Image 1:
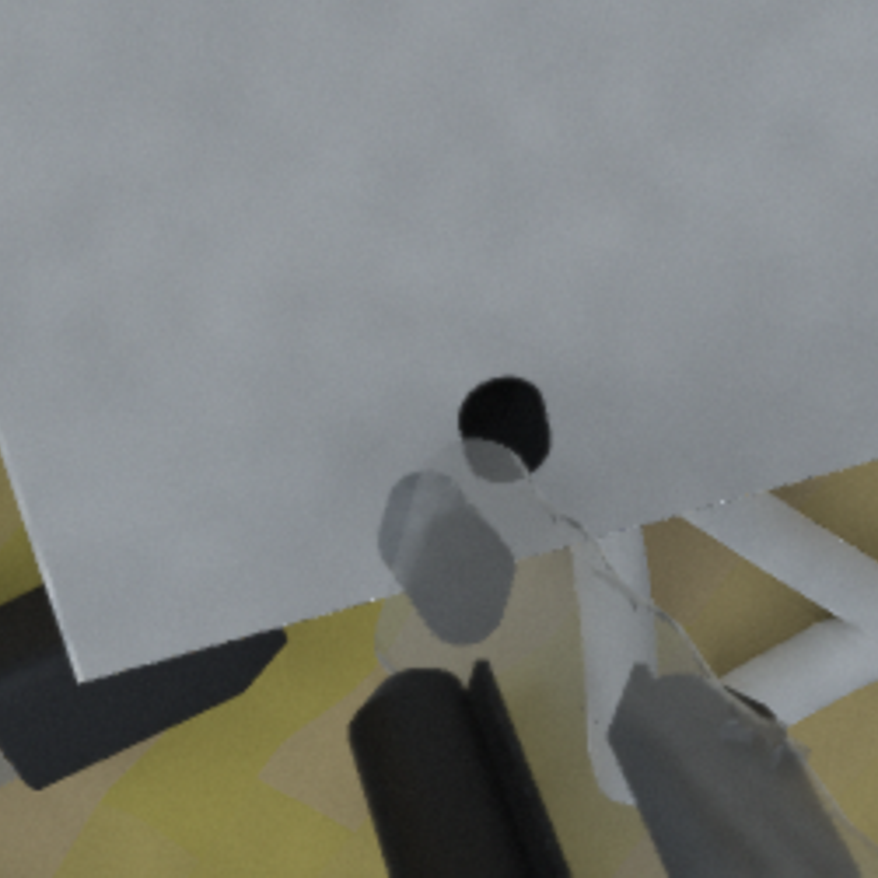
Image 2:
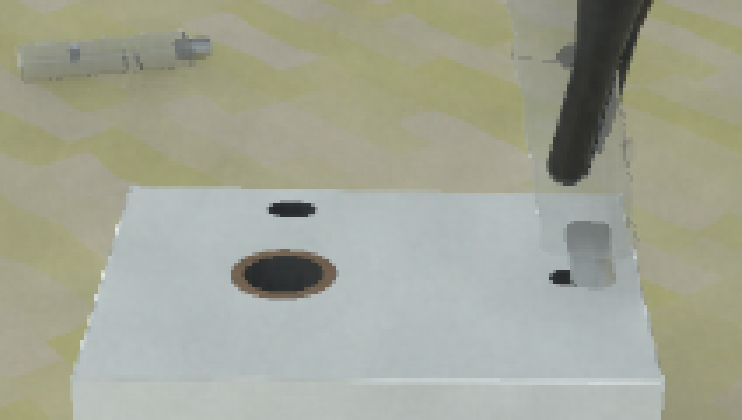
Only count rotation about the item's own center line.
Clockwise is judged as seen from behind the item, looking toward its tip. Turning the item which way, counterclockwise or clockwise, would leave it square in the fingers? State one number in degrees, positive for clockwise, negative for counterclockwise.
-10

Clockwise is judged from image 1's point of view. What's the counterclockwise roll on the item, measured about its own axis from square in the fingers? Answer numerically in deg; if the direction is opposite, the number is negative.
-10

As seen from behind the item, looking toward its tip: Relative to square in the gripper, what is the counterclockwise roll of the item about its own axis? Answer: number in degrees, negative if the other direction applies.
-10
